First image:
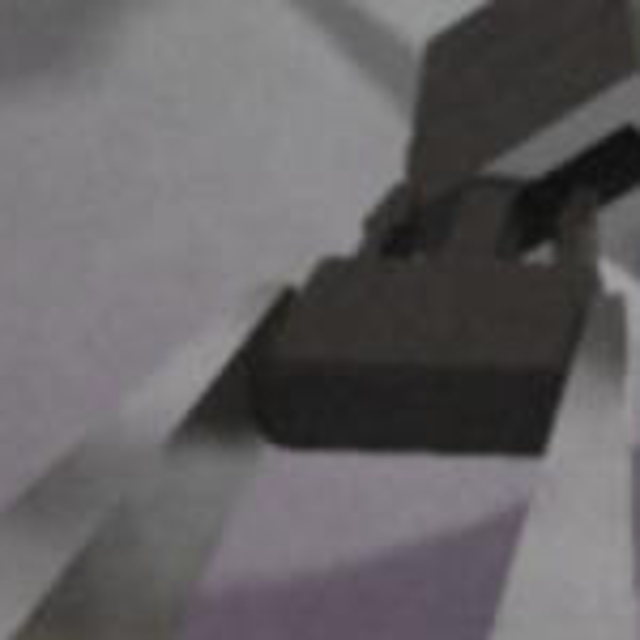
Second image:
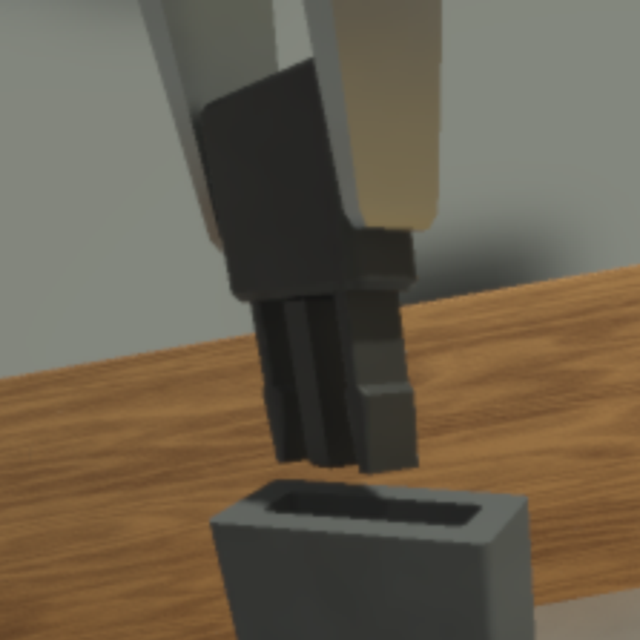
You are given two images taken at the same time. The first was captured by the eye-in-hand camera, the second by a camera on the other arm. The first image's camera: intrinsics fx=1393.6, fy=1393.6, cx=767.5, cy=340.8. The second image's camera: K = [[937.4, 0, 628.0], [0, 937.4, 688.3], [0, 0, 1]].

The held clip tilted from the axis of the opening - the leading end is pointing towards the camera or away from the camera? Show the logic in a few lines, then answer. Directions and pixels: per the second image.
If it were straight, the held clip would be seen about 73° from end-on
It's seen about 83° from end-on
Its rear end leans 83 - 73 = 10° away from the camera, so its leading end points towards the camera
Answer: towards
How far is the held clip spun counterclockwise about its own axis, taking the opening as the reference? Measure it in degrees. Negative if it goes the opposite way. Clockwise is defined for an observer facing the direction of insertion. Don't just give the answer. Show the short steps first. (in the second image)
Across its leading end, its midline runs from [319, 468] to [369, 461]
Matched to the opening, that would run from [331, 468] to [357, 460]
So it's rolled about 33° clockwise
Answer: -33
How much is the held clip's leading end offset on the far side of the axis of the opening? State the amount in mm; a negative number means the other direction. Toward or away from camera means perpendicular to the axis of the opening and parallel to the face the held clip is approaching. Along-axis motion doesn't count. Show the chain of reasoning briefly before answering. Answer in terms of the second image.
The second image: leading end at [344, 464], opening at [373, 508]
The first image: leading end at [497, 213], opening at [558, 200]
Let g be the gap along the axis, d the offset away from the second image's camera, and s the offset to the right in the second image
s ≈ -2.7 mm
In the second image it looks 5.9 mm out along the axis: 0.94 g + 0.33 d = 5.9
In the first image it looks -7.2 mm across the axis (right is positive): -0.89 d + 0.46 s = -7.2
Solving: g = 3.9 mm, d = 6.7 mm
Answer: 6.7
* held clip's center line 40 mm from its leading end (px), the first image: [419, 401]
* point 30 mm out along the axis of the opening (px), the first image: [561, 348]
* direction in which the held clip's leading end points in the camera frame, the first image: [0.02, -0.52, 0.85]
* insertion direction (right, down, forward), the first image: [-0.13, -0.60, 0.79]
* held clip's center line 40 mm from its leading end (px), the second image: [294, 112]
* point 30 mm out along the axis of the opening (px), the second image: [336, 250]
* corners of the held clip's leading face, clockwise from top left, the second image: [275, 462], [324, 456], [420, 467], [369, 474]
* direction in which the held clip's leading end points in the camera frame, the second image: [0.04, 0.93, 0.36]
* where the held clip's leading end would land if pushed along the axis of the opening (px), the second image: [349, 493]
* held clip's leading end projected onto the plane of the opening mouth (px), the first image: [498, 196]
